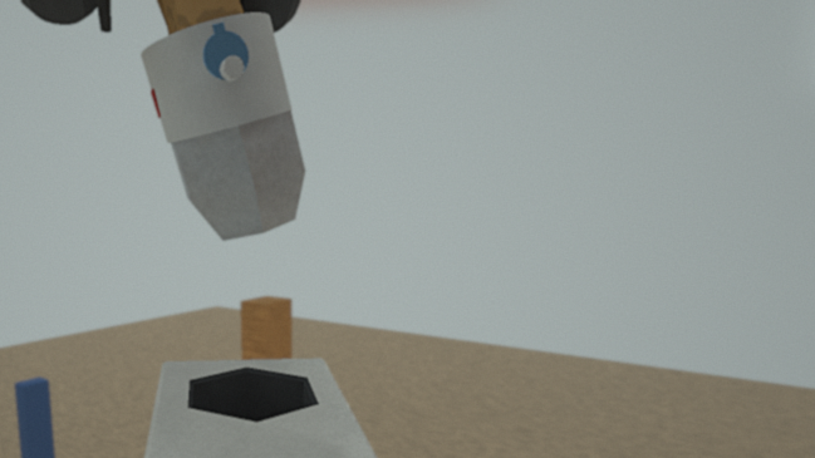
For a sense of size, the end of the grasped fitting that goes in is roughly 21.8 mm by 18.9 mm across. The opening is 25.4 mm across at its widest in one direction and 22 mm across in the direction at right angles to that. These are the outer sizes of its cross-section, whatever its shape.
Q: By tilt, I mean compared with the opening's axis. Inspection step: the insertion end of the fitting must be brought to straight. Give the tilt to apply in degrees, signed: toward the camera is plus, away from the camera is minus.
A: 3°

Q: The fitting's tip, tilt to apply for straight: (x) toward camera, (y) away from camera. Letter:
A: x

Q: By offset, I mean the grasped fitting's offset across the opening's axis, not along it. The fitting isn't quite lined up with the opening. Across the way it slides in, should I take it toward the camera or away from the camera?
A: away

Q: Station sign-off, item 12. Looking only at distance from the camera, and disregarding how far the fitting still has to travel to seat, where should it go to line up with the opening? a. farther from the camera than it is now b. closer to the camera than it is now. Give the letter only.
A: a

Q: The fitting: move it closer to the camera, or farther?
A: Farther

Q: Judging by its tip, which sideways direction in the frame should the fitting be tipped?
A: Left
